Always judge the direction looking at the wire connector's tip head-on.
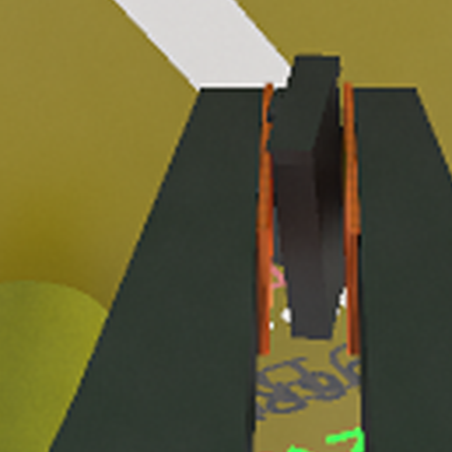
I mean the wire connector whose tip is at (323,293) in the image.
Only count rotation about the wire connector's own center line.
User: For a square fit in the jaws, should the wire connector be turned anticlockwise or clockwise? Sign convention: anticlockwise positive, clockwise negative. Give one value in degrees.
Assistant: -11

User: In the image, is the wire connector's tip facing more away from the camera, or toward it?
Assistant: Away

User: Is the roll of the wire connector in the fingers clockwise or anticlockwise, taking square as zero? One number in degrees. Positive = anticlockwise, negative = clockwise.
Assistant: 11
